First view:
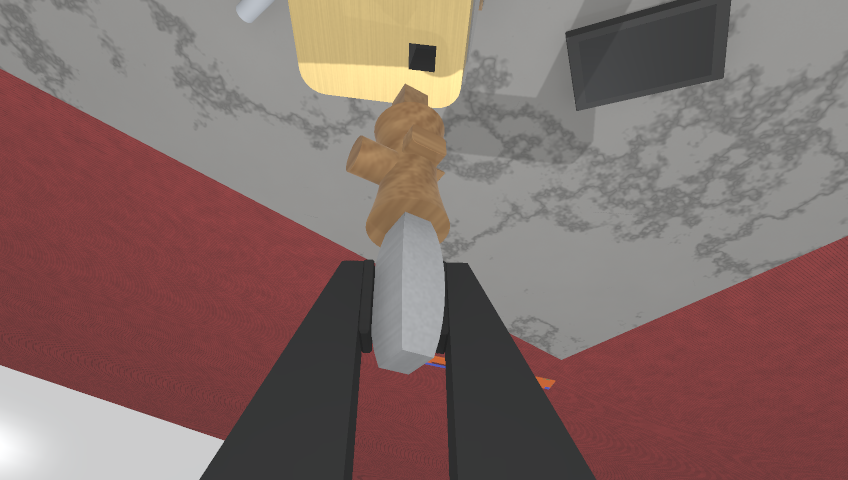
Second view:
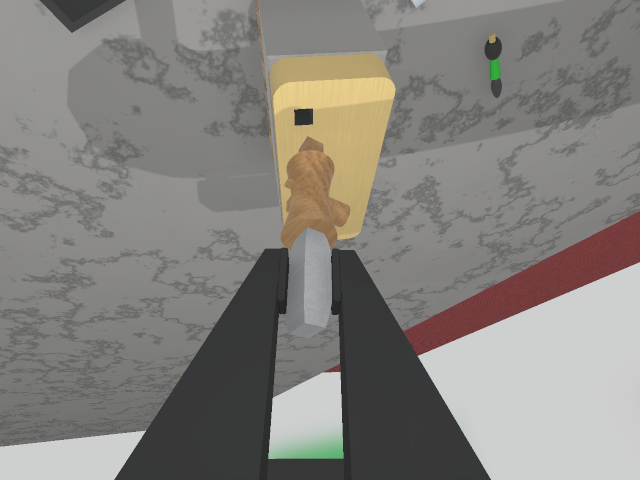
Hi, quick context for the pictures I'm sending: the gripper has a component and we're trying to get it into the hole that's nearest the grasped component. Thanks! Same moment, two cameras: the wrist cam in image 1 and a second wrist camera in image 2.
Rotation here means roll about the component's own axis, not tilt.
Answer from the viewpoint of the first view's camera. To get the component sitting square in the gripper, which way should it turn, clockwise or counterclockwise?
Counterclockwise
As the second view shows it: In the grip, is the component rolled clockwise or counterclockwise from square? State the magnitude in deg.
29 degrees clockwise
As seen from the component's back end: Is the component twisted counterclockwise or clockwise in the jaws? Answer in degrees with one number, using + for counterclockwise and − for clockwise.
-29
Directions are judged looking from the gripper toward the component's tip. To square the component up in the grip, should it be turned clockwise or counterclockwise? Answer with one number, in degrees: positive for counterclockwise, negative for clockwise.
29
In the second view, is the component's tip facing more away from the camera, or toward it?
Away
